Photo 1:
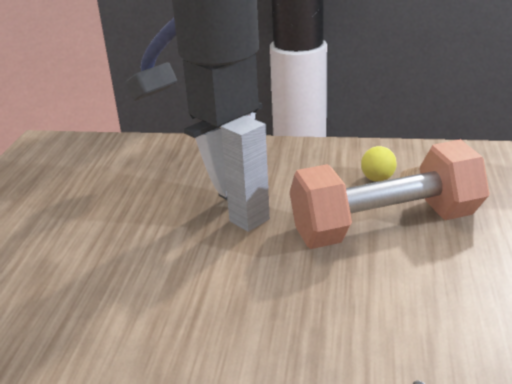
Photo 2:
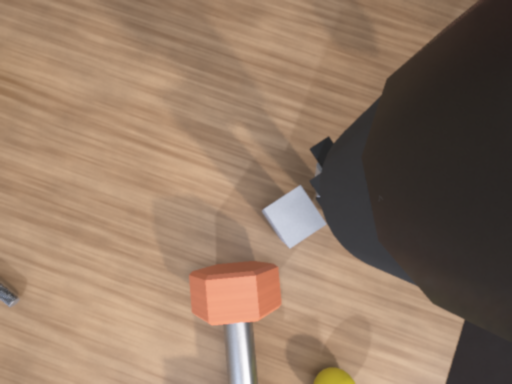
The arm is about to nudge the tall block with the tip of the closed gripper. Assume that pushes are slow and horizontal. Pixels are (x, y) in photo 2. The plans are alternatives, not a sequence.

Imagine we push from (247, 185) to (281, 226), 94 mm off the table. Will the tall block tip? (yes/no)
yes

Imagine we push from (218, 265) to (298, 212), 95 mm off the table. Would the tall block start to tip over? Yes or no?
Yes
